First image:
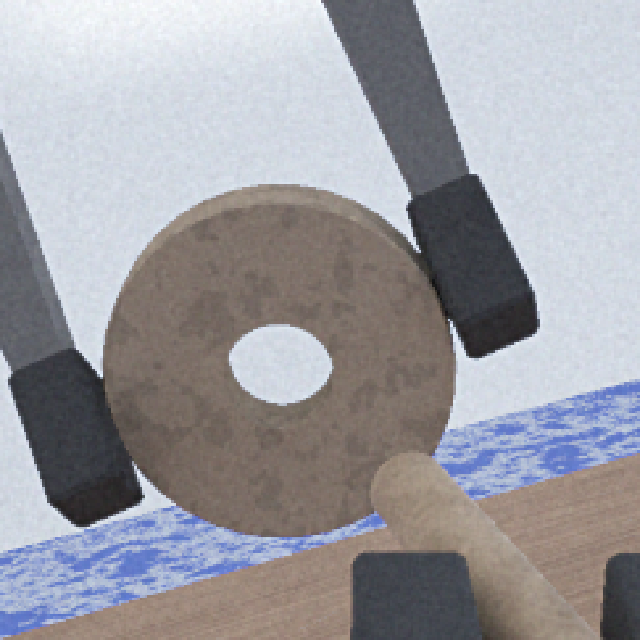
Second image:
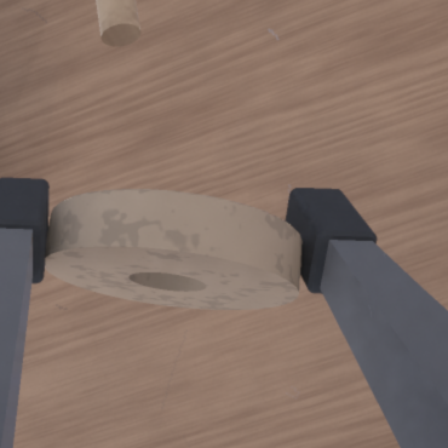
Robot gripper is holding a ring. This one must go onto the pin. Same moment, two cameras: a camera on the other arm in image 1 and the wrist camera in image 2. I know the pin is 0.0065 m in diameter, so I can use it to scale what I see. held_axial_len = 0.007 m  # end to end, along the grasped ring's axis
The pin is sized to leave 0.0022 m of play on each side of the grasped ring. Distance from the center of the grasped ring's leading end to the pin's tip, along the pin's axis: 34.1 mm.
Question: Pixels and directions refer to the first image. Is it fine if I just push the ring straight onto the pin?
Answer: Not yet. Swing the ring's back end 14.6 degrees left, pivoting on its leading end. Shift the ring 3 mm right. Then push it straight on.
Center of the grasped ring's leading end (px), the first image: [279, 377]
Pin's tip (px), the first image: [408, 489]
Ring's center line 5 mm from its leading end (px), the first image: [280, 361]
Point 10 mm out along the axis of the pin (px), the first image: [375, 449]
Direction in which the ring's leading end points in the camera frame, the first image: [0.00, 0.41, -0.91]
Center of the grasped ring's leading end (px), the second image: [172, 231]
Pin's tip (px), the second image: [121, 35]
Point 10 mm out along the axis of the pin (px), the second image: [129, 89]
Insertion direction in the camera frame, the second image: [-0.10, -0.92, 0.38]
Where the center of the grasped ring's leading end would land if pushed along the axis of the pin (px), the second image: [140, 30]
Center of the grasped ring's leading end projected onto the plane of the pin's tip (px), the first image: [371, 497]

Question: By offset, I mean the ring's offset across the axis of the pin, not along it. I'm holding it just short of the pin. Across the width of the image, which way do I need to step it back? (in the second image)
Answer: To the left.

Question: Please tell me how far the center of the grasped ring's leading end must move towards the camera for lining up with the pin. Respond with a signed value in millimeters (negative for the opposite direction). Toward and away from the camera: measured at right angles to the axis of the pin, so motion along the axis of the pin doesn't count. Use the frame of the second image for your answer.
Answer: 0

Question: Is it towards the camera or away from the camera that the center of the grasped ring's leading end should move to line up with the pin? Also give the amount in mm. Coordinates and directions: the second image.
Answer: 0 mm
